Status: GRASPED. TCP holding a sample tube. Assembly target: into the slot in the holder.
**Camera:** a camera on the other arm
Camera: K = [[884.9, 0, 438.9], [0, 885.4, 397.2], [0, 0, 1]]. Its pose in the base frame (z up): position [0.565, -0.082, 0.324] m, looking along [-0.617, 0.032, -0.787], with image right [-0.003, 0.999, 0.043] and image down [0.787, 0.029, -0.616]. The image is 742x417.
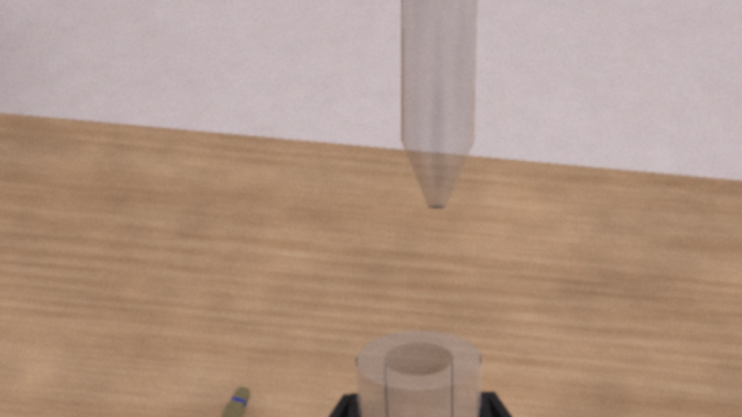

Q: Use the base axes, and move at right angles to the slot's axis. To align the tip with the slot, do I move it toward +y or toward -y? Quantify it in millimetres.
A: -y, 3.2 mm
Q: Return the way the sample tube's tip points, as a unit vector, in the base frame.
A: [0.53, 0.03, -0.85]
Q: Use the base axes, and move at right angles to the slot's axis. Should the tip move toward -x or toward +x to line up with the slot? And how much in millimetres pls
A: -x, 2.8 mm
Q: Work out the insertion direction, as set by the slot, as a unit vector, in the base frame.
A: [0.36, 0.04, -0.93]
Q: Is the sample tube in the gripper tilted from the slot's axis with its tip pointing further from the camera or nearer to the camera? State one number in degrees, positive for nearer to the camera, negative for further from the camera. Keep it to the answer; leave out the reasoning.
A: 11
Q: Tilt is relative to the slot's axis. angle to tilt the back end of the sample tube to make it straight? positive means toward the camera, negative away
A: +11°
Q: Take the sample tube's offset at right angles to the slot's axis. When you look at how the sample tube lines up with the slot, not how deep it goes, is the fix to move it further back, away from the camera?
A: Yes
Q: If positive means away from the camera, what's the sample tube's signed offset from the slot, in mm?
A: -3.0 mm
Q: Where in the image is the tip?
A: (436, 207)
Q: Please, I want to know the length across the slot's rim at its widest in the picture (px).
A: 69 px
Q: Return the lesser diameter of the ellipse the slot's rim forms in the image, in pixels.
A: 32 px
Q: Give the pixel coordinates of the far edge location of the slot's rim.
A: (418, 342)
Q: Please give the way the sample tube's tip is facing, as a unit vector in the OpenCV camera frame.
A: [-0.01, 0.94, 0.34]
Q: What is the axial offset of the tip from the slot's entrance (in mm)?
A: 27.3 mm
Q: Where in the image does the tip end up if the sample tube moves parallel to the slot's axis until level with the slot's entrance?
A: (437, 366)
